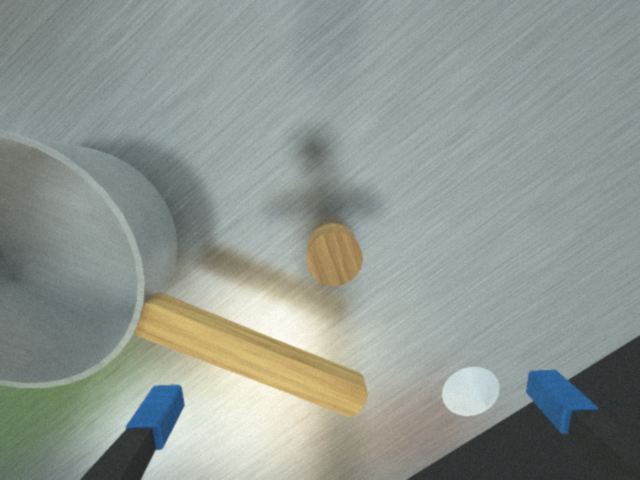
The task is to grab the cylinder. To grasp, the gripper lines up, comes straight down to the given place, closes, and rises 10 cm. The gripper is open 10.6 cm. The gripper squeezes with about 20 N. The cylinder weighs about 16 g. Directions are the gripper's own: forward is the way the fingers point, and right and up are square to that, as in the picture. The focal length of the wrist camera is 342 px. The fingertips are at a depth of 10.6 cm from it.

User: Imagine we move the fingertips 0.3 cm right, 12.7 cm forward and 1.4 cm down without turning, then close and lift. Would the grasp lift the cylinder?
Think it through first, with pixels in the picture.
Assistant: Open fingertips: (260, 283) and (415, 277)
Their height above the table: 1.7 cm
Way in: clear.
The fingers overlap it by 1.0 cm from their tips.
They only catch its edge, so the first finger pushes it aside.
Answer: No.
